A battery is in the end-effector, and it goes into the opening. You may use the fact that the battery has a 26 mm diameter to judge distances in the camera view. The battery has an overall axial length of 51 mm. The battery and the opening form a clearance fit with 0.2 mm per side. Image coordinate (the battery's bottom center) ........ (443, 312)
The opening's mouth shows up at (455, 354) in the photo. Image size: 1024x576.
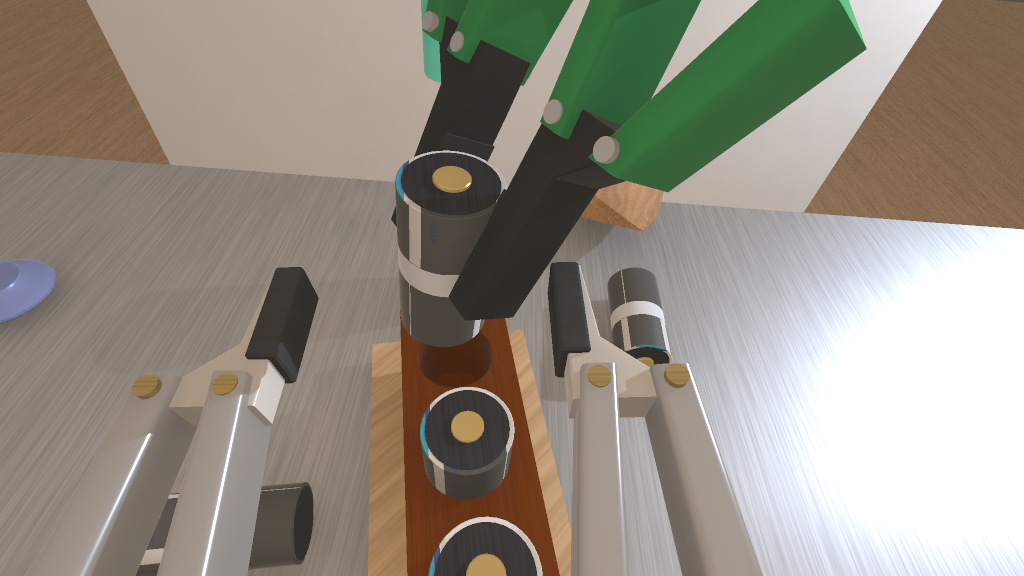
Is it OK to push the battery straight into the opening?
Not yet. Tilt the battery's top 4° left, pivoting on its bottom. Move the battery 3.5 mm right and 2.0 mm away from the camera. Then slide it straight in.
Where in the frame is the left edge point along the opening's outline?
(417, 356)
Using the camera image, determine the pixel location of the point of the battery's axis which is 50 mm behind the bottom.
(452, 181)
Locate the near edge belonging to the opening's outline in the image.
(456, 387)
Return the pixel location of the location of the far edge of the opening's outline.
(454, 324)
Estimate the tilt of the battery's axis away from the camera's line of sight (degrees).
38°
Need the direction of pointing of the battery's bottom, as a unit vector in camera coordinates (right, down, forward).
[-0.14, 0.66, 0.74]
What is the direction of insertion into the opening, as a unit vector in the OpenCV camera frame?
[-0.07, 0.68, 0.73]
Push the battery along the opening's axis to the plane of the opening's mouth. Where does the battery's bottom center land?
(445, 359)
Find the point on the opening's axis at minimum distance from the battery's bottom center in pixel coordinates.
(454, 307)
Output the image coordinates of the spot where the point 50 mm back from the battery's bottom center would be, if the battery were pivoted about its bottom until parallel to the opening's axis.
(437, 177)
